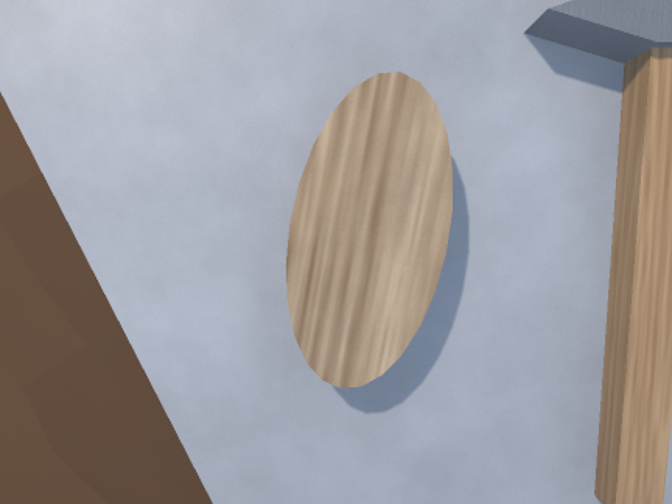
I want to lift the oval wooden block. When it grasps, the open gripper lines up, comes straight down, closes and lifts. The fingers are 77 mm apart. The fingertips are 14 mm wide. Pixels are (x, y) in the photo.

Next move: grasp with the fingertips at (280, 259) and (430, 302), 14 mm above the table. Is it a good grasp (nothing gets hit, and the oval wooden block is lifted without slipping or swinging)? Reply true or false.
true
